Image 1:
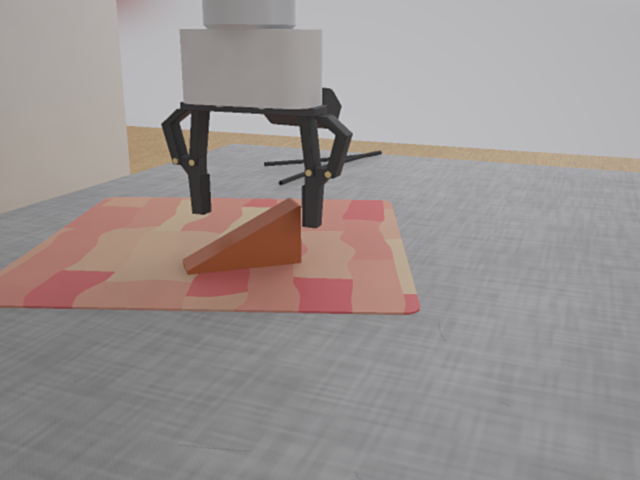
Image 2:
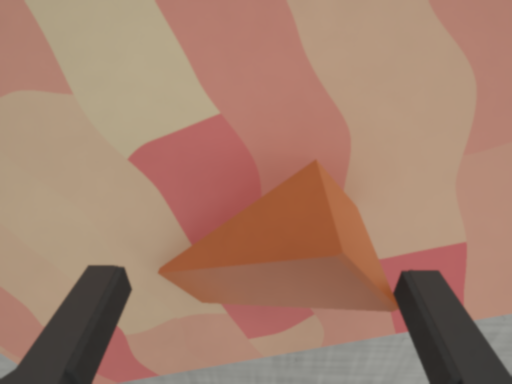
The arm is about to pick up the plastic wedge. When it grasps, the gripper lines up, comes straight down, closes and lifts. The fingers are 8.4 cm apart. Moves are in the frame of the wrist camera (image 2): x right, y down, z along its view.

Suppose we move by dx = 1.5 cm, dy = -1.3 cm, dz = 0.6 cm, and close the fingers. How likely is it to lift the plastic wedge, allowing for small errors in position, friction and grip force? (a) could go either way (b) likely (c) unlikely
a
